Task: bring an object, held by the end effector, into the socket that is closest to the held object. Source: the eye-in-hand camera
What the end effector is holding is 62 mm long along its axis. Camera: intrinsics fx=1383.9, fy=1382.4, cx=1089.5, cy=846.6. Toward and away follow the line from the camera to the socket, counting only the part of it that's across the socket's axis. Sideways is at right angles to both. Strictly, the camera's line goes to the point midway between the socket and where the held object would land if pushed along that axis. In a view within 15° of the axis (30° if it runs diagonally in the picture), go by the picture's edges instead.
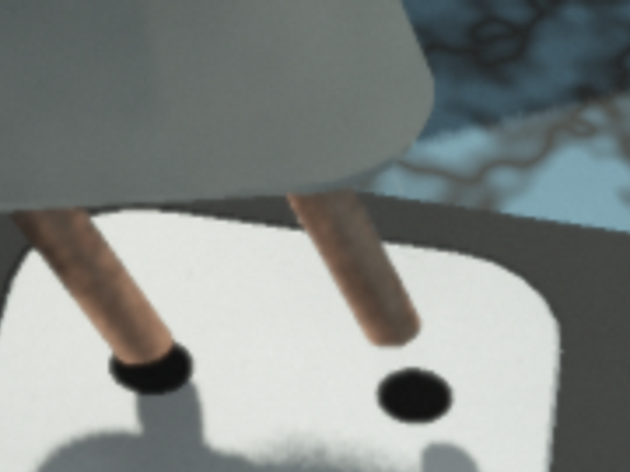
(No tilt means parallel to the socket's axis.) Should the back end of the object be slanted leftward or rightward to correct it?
It should be slanted rightward.

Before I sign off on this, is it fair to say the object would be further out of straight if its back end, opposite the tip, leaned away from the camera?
Yes

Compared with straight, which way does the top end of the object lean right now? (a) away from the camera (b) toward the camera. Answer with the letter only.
a

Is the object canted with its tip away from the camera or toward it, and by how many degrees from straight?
Tip toward the camera, 13°
